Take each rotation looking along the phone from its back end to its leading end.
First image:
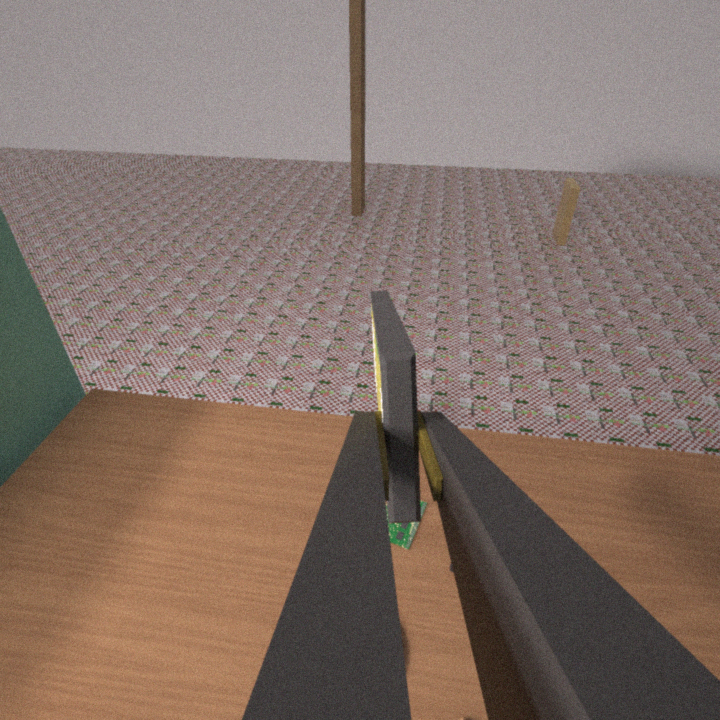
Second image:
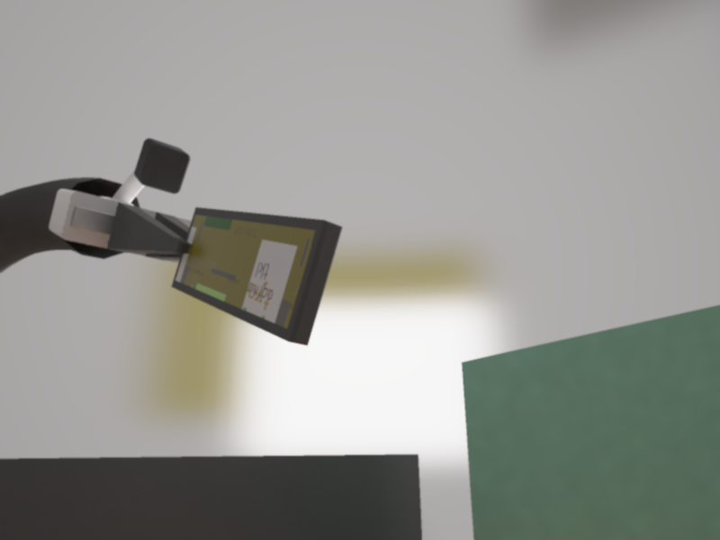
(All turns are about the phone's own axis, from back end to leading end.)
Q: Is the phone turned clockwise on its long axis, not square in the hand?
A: no
